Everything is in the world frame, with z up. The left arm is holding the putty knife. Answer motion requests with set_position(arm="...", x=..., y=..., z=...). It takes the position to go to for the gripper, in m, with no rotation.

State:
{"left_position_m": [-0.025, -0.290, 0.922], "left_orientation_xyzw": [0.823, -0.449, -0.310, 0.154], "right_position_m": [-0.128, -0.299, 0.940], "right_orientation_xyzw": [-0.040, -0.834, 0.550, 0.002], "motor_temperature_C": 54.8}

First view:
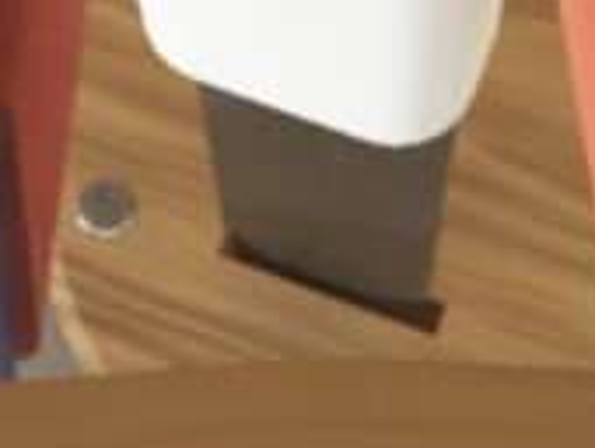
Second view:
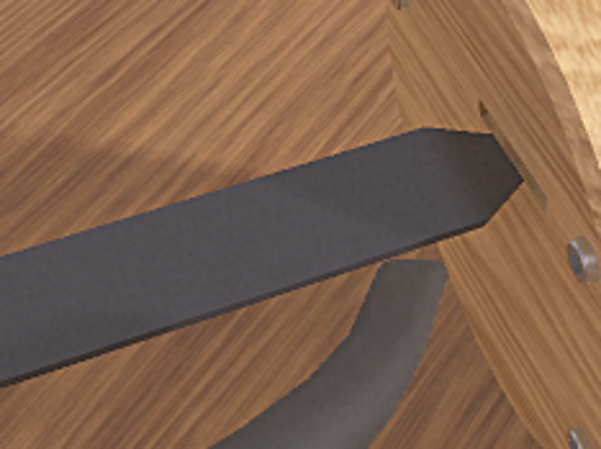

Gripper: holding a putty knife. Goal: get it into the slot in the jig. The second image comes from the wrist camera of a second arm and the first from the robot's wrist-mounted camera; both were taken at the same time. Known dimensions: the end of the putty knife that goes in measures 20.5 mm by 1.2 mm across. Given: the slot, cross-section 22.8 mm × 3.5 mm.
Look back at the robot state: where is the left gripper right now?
[-0.025, -0.290, 0.922]
